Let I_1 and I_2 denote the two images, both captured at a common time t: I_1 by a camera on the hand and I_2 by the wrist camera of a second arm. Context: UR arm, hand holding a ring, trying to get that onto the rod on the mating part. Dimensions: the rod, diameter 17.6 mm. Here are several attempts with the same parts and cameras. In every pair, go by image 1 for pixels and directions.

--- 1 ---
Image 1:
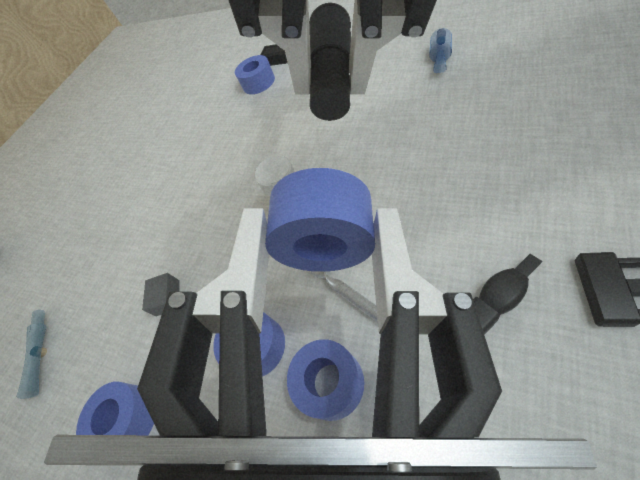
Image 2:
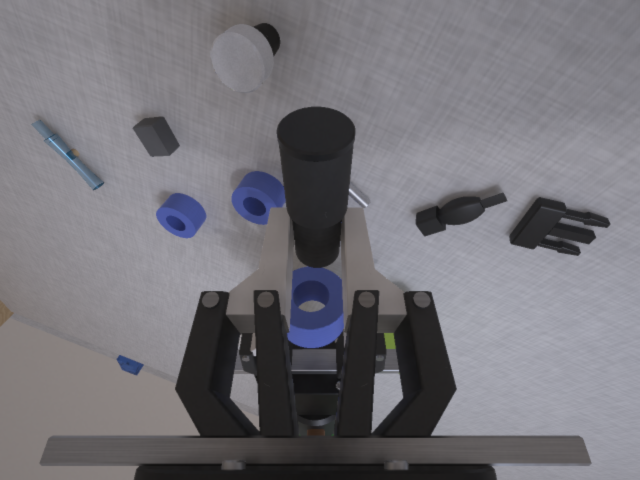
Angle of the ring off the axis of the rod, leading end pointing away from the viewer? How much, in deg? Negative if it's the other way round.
6
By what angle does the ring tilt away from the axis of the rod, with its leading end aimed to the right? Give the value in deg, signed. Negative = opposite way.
0
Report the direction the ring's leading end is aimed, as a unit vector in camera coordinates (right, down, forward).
[0.01, -0.85, 0.52]

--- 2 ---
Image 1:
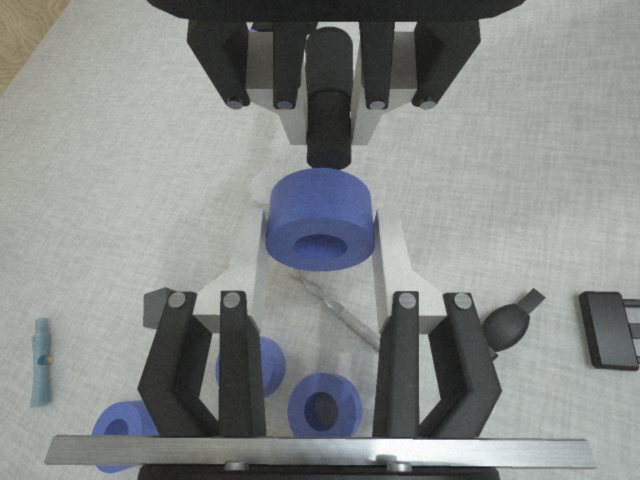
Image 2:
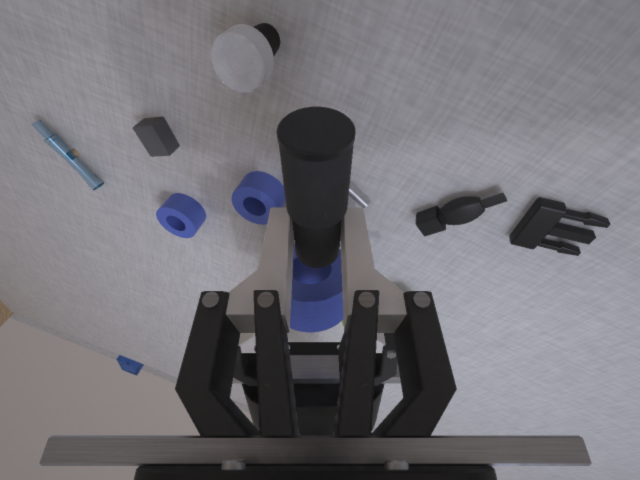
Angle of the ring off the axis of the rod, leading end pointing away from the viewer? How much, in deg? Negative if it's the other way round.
14
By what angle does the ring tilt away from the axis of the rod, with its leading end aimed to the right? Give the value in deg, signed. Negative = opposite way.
0
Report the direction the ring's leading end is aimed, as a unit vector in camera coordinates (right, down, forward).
[0.01, -0.85, 0.52]

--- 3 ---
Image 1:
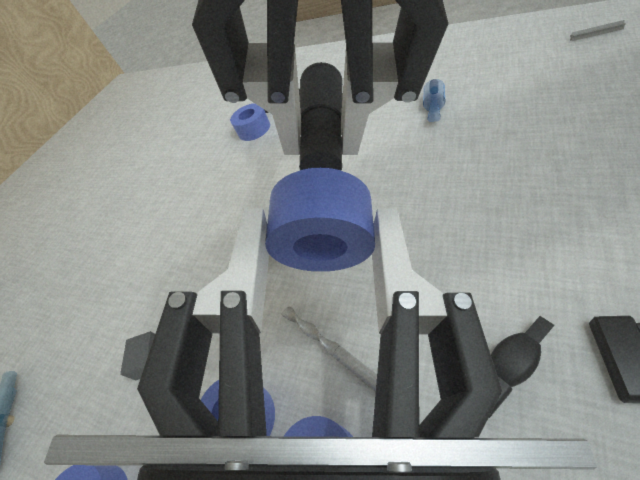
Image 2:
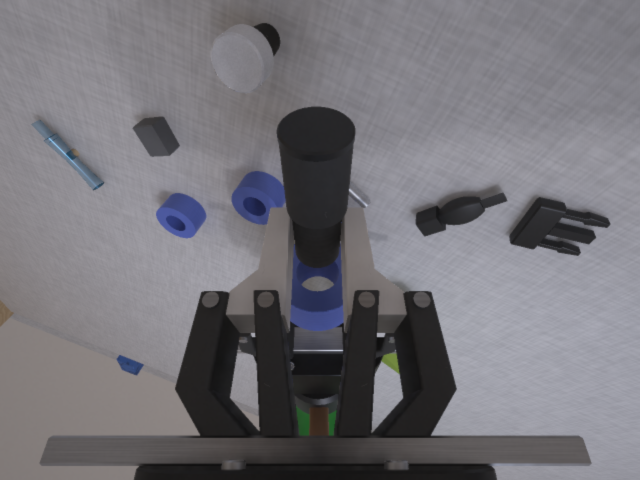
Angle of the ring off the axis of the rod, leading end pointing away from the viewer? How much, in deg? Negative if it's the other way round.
0
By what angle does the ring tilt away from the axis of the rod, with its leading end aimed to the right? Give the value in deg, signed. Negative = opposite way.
0
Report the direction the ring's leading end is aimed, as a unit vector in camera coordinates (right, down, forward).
[0.01, -0.85, 0.52]
